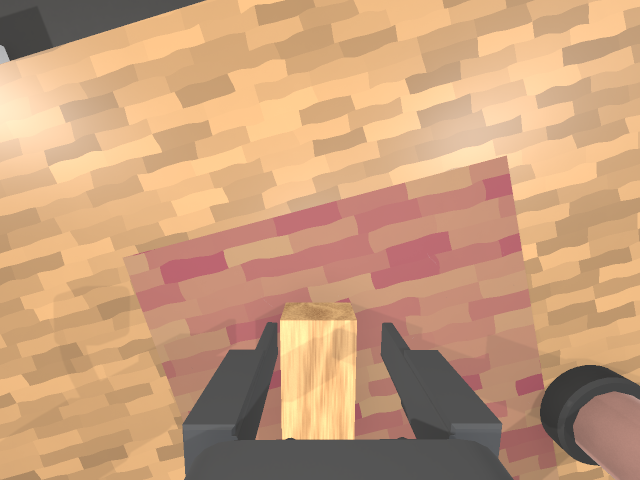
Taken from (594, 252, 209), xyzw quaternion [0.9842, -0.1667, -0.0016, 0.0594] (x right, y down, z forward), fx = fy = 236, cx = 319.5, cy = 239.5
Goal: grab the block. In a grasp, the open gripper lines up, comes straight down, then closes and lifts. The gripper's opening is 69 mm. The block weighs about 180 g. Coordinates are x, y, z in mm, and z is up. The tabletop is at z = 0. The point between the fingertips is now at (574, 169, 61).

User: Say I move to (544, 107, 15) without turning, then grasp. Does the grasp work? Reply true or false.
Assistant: true

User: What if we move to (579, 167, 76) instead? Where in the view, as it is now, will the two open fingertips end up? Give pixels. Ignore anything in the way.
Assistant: (283, 353) and (397, 354)

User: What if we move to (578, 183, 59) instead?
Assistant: (276, 317) and (380, 318)

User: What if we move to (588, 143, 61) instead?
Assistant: (310, 366) and (412, 366)

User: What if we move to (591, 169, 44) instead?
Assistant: (302, 320) and (396, 320)
